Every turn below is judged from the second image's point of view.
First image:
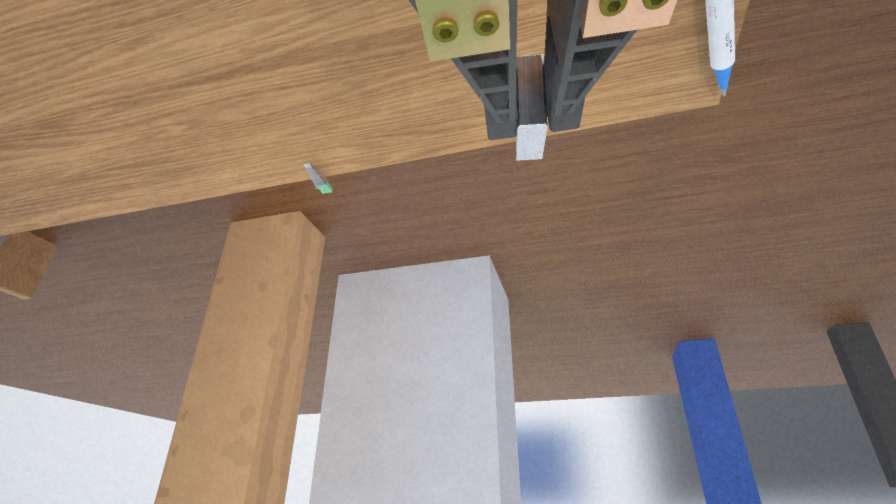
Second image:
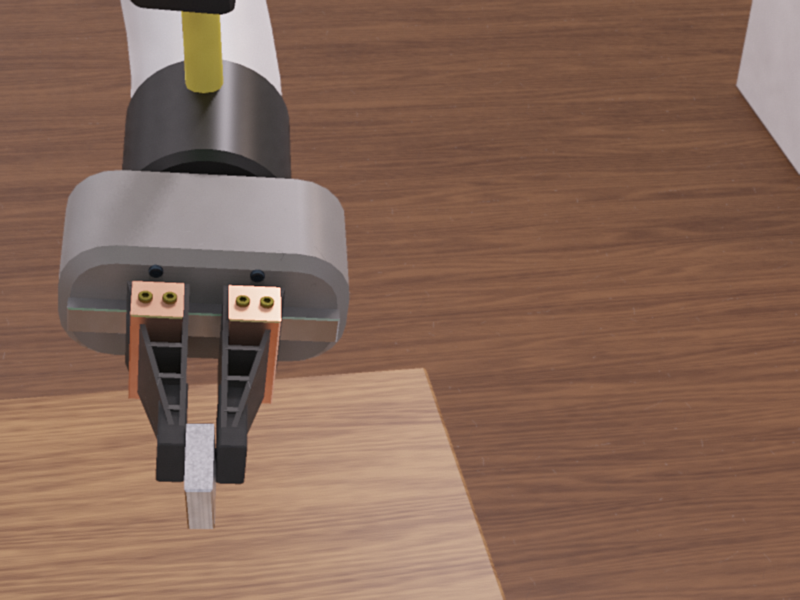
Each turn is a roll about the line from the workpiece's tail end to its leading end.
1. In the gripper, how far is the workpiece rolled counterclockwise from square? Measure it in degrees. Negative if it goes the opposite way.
5
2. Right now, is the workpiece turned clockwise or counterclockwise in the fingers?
Counterclockwise
